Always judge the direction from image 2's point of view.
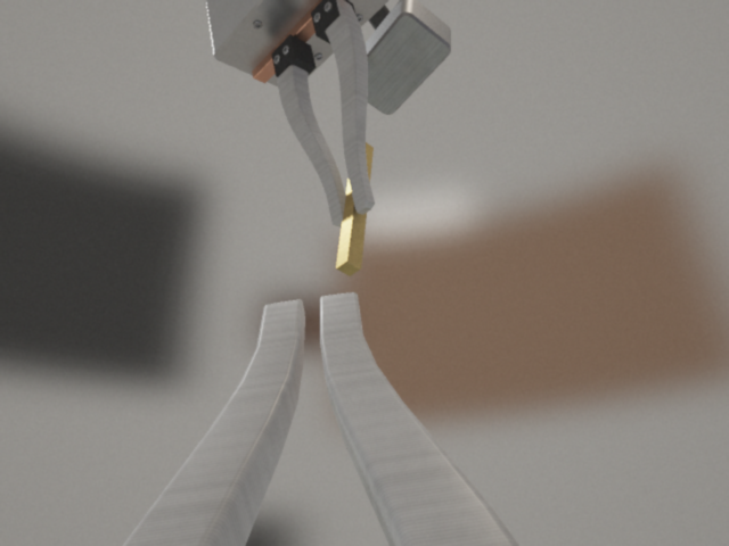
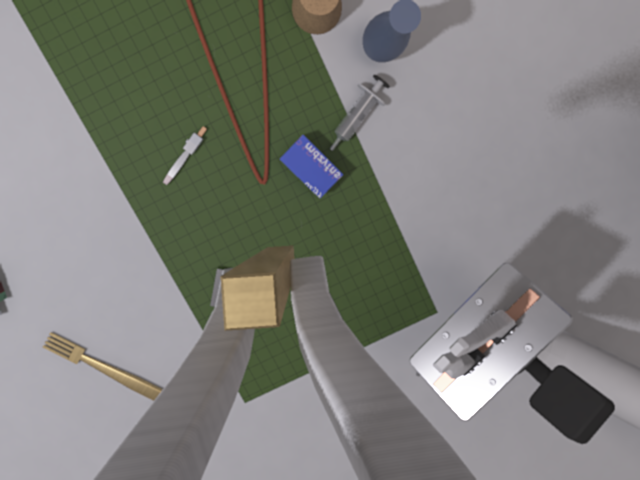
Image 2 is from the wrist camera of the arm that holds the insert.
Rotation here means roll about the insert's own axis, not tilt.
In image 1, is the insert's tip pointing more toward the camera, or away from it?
Toward
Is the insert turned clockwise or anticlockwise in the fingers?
Clockwise
